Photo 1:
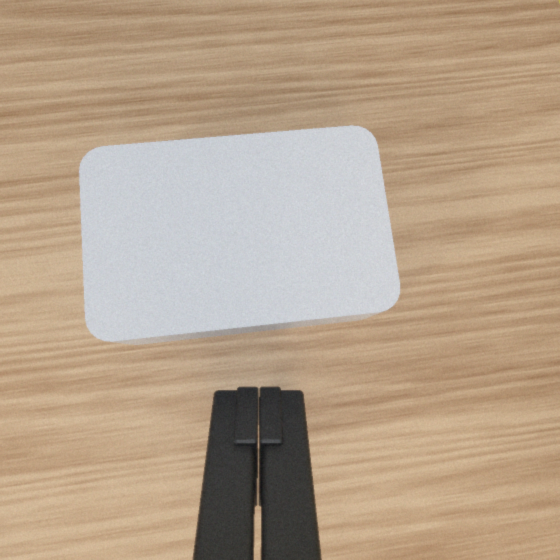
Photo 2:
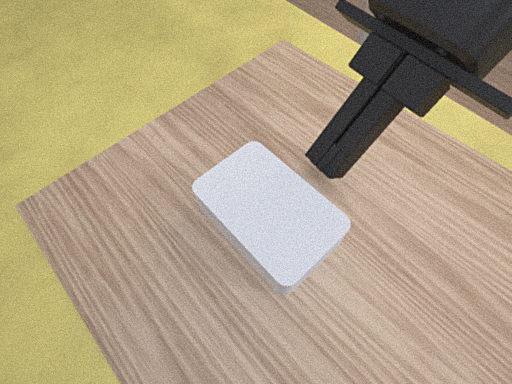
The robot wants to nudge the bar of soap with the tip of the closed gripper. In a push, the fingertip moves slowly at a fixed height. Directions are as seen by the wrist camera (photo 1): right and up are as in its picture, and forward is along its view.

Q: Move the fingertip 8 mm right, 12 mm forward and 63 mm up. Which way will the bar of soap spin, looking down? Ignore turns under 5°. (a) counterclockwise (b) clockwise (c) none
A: a

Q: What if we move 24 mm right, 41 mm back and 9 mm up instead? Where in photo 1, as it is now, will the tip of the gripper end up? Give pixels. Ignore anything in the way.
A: (380, 438)
